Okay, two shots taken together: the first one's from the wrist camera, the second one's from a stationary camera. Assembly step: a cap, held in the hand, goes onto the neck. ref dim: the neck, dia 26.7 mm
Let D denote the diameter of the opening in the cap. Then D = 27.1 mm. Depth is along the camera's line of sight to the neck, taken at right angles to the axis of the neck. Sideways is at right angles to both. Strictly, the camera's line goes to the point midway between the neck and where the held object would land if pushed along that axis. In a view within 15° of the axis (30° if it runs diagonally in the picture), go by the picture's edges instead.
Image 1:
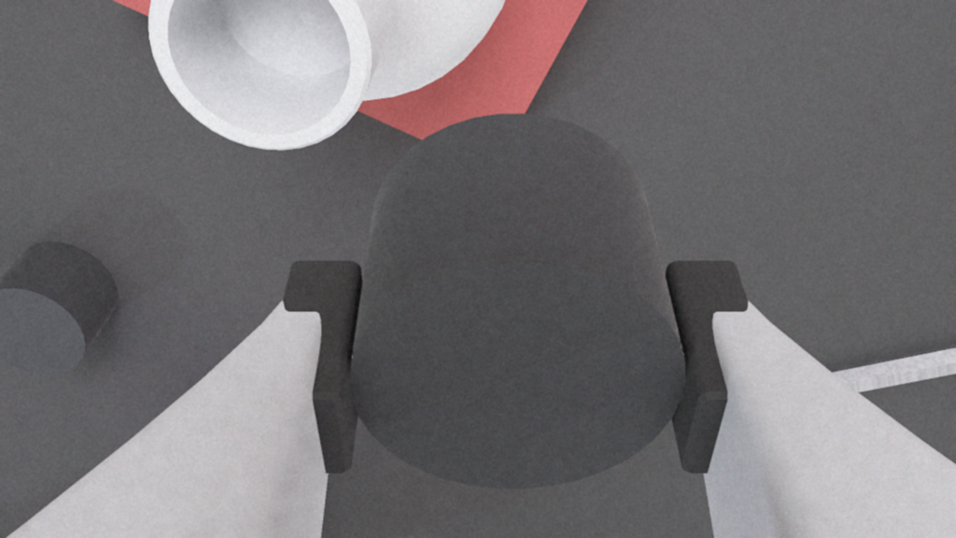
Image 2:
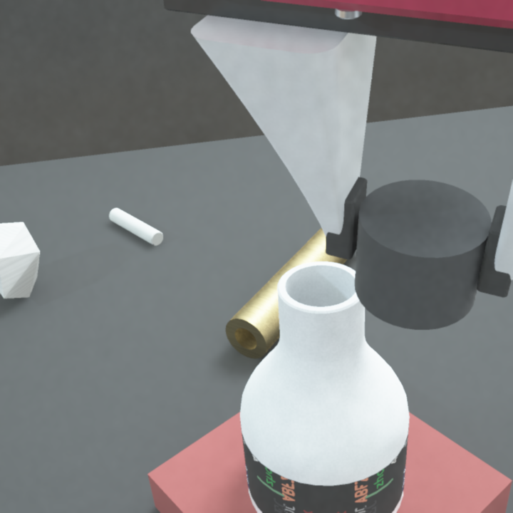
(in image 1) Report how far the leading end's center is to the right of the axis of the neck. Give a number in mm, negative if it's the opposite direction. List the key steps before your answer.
Leading end at [510, 231], neck at [259, 51]
Gap along the axis ≈ 15.7 mm
Pushed straight on, it lands at [515, 163]
Its miss has a component of 279.0 px to the right
Scale that way ≈ 8.29 px/mm
Offset = 279.0 / 8.29 = 33.7 mm
Final answer: 33.7
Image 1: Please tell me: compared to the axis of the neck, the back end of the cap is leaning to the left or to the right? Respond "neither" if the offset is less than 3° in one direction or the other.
Right
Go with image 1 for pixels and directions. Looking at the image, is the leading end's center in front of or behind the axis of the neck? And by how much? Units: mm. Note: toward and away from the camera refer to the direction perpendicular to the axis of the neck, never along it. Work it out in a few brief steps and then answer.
Image 1: leading end at [510, 231], neck at [259, 51]
Image 2: leading end at [414, 287], neck at [320, 285]
Let g be the gap along the axis, d the offset away from image 1's camera, and s the offset to the right in image 1
s ≈ 33.6 mm
In image 1 it looks -0.6 mm out along the axis: 0.46 g + 0.84 d - 0.29 s = -0.6
In image 2 it looks -1.1 mm out along the axis: 0.81 g - 0.44 d - 0.38 s = -1.1
Solving: g = 15.7 mm, d = 2.3 mm
Final answer: Behind, 2.3 mm
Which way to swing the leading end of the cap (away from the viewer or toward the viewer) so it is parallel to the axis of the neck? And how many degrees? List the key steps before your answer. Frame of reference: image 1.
Leading end at [510, 231]
20 mm back along its center line: [515, 363]
If it were straight, that would be at [500, 346]
The difference has a component of 12.2 px away from the viewer
At about 8.45 px/mm, that's 12.2 / 8.45 = 1.4 mm
Its back end leans asin(1.4 / 20) = 4° that way, so its leading end points toward the viewer
Final answer: Away, 4°
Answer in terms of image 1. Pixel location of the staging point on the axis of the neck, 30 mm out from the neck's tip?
[170, 174]
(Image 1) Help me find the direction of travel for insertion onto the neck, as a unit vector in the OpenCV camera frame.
[0.07, -0.57, 0.82]
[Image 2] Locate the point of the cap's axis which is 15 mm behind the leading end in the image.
[420, 242]
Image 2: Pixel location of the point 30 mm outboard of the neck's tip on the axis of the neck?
[319, 198]
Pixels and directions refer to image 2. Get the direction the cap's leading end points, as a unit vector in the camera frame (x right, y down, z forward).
[0.05, 0.76, 0.64]
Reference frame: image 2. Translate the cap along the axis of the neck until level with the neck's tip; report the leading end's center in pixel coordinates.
[410, 334]
